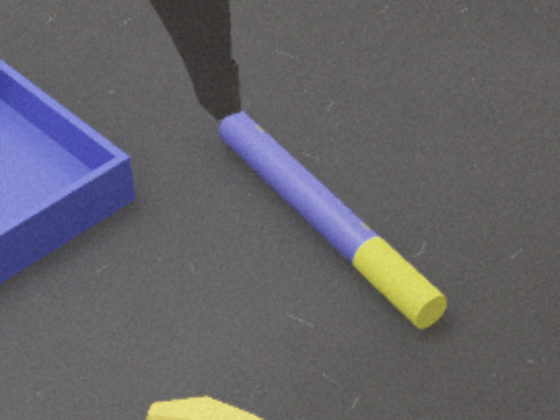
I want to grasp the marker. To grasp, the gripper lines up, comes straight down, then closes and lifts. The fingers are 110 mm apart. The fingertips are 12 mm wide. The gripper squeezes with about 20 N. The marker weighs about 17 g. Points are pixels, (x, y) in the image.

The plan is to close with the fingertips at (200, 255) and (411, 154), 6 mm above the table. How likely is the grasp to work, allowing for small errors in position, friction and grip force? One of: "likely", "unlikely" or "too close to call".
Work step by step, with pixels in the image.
Way in: clear.
The fingers overlap it by 10 mm from their tips.
Width at the pads: 15 mm
Once gripped, the pads press on it head-on.
Weight: about 17 g
Center of mass: (325, 212), 10 mm horizontally from the middle of where it's gripped
The pads can hold that.
Answer: likely
